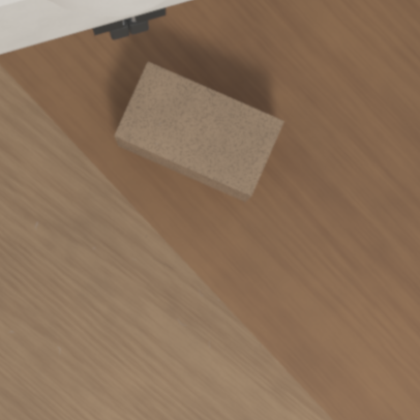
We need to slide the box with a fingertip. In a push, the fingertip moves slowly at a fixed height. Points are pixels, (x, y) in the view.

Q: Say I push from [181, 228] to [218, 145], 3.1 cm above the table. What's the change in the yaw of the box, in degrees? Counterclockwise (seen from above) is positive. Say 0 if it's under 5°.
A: 30
